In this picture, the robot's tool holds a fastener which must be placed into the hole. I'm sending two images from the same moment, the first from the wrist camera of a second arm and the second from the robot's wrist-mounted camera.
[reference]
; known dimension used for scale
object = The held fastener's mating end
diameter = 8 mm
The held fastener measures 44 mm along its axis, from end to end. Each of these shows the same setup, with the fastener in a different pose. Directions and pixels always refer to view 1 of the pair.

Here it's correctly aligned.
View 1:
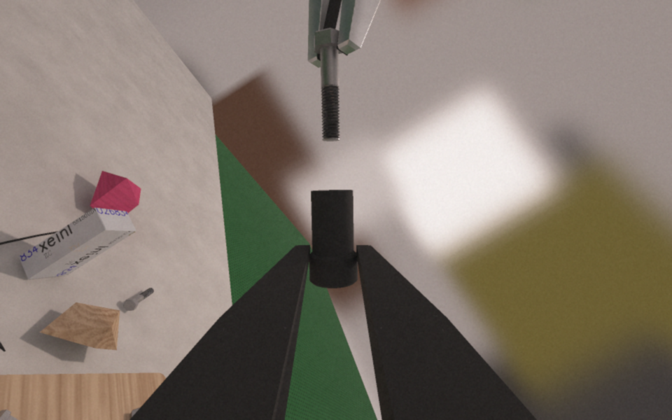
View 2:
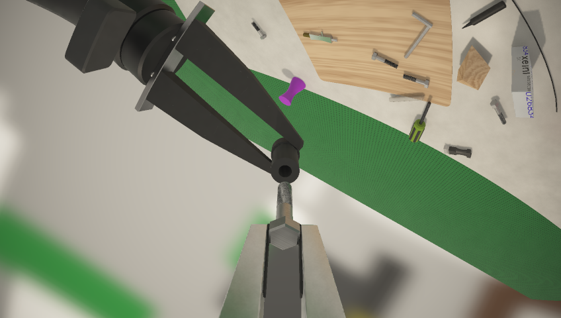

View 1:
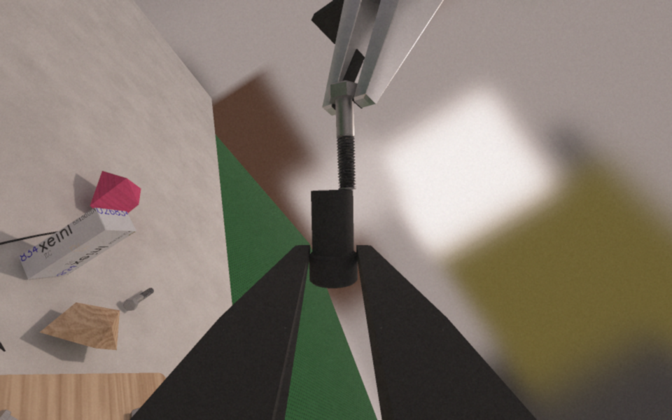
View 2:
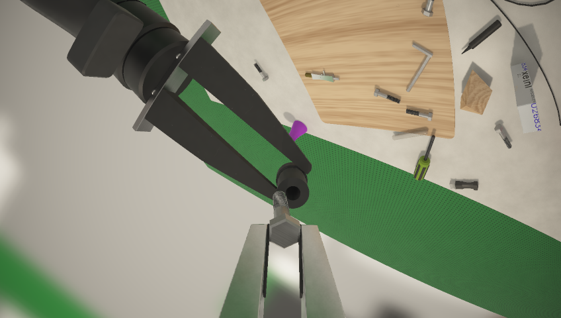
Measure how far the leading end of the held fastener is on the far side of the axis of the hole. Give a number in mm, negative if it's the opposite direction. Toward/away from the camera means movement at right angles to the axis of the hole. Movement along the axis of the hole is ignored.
-4.4
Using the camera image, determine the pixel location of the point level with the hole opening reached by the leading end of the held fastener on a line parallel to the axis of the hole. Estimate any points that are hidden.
[347, 190]

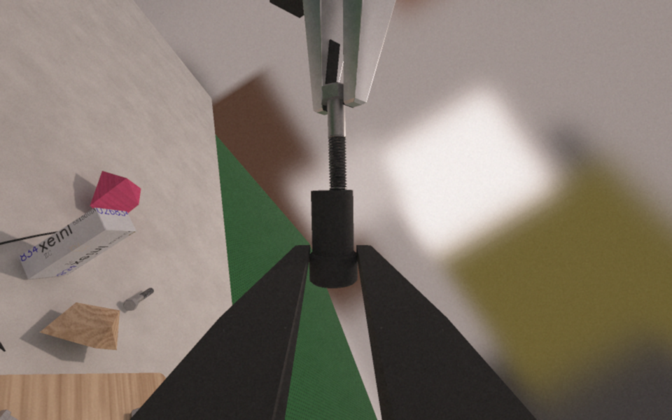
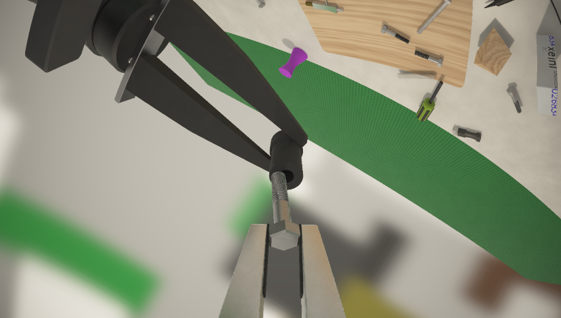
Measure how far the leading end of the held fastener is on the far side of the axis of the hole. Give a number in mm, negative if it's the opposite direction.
-3.3
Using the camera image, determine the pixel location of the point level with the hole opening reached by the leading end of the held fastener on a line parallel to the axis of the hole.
[338, 190]

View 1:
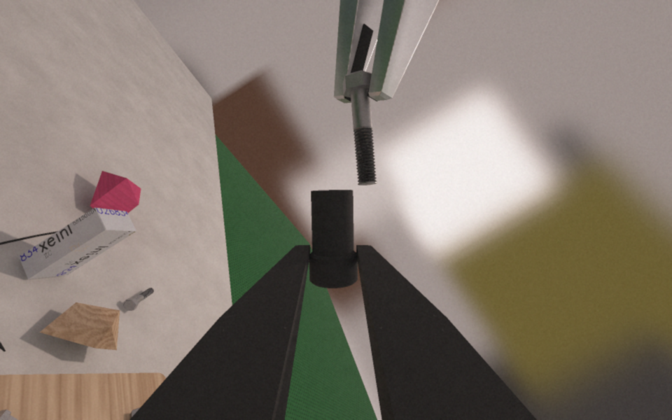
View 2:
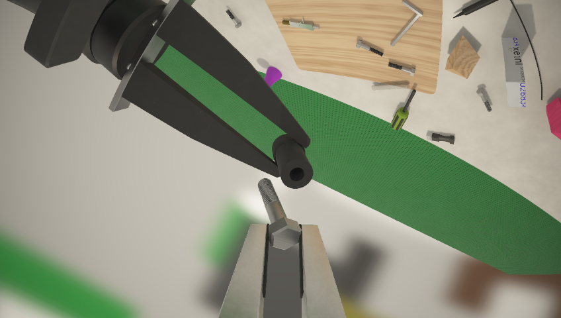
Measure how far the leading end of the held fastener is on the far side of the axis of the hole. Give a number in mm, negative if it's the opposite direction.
-11.4
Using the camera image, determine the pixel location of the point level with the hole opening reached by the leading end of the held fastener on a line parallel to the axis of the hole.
[367, 190]

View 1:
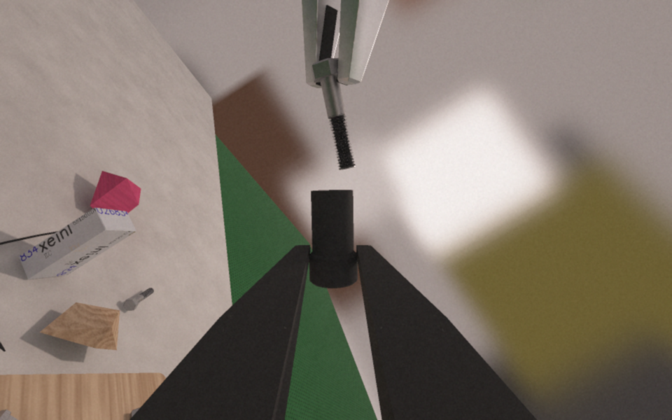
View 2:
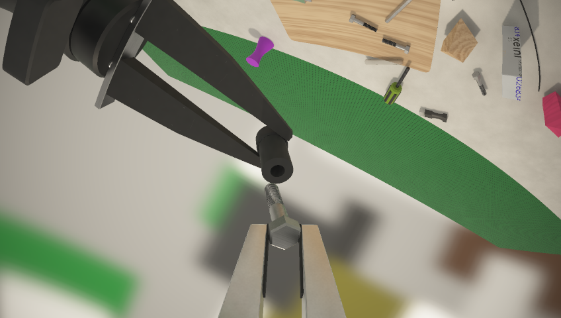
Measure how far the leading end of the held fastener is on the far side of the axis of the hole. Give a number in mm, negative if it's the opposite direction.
-0.4
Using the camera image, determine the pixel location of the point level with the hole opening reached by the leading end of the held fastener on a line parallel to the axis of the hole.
[347, 190]

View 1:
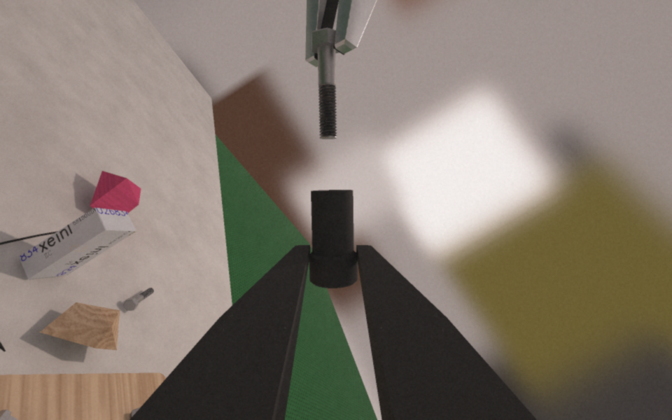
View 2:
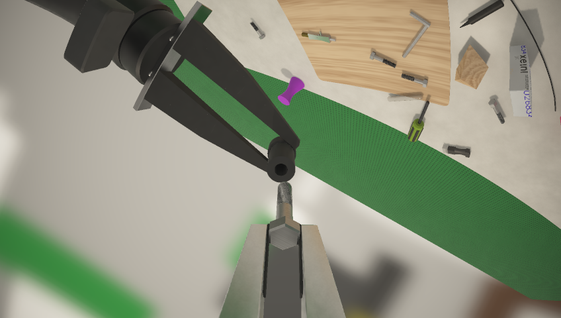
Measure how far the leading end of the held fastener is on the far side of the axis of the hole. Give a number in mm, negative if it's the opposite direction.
2.4
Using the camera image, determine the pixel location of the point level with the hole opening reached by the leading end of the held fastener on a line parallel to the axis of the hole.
[329, 190]
